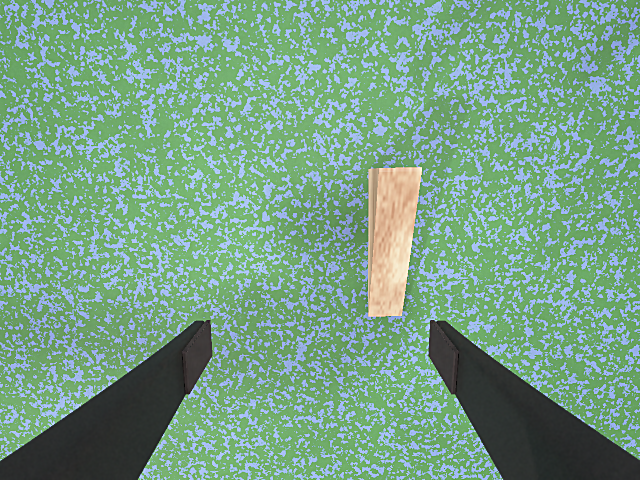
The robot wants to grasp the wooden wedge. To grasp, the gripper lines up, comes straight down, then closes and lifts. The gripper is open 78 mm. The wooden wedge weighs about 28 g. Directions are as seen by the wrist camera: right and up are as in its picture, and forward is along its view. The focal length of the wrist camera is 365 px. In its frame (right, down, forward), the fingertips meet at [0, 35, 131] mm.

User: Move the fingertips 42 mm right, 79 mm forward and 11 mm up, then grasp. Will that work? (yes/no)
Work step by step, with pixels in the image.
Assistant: Open fingertips: [324, 280] and [459, 280]
Their height above the table: 28 mm
Way in: clear.
Between the pads: nothing. They close 10 mm short of it.
Answer: no
